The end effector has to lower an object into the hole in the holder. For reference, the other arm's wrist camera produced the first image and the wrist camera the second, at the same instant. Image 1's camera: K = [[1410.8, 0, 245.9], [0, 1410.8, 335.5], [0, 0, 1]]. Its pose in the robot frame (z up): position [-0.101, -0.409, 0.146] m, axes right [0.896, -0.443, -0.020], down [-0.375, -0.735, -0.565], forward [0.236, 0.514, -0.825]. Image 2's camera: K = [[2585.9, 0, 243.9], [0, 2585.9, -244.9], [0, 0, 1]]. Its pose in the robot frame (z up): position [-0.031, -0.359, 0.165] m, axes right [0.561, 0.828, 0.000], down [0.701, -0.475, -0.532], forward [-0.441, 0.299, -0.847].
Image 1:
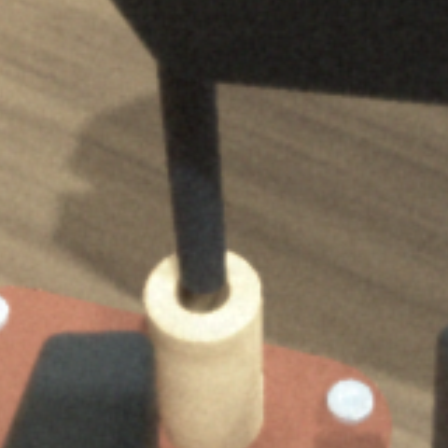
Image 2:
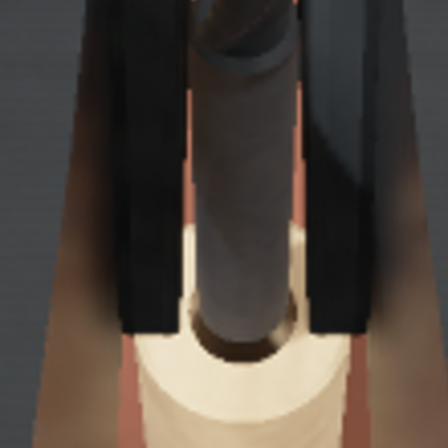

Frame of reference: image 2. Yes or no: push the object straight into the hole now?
Yes. It's lined up and straight, so guide it straight in.
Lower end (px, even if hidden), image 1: [203, 278]
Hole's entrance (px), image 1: [202, 290]
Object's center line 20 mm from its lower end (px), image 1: [191, 137]
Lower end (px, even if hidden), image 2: [242, 301]
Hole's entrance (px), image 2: [242, 311]
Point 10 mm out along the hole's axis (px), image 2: [242, 240]
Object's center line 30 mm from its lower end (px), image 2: [243, 43]
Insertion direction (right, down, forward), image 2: [0.00, 0.53, 0.85]
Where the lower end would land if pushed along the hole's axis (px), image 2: [242, 316]
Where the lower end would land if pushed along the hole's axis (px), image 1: [204, 291]
